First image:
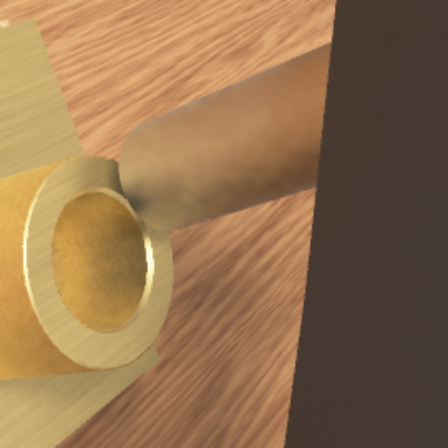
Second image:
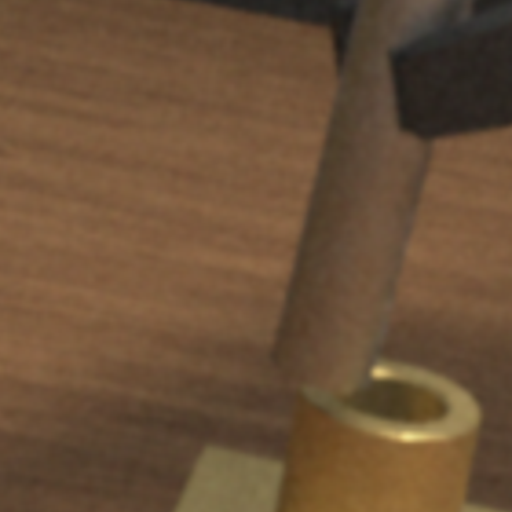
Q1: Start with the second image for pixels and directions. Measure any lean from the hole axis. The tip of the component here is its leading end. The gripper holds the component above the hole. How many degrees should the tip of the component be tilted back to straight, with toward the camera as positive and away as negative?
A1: +5°
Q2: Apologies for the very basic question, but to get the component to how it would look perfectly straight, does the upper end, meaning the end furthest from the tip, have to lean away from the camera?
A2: Yes
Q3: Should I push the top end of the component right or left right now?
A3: Left
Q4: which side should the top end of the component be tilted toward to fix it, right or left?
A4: left
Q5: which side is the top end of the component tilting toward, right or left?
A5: right
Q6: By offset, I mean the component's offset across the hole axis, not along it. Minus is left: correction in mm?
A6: 14.8 mm
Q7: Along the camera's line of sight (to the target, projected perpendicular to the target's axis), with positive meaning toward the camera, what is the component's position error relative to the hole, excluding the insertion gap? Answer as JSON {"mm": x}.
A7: {"mm": 8.7}
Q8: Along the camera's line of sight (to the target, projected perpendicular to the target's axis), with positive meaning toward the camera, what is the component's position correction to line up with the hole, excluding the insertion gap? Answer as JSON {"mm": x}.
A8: {"mm": -8.7}
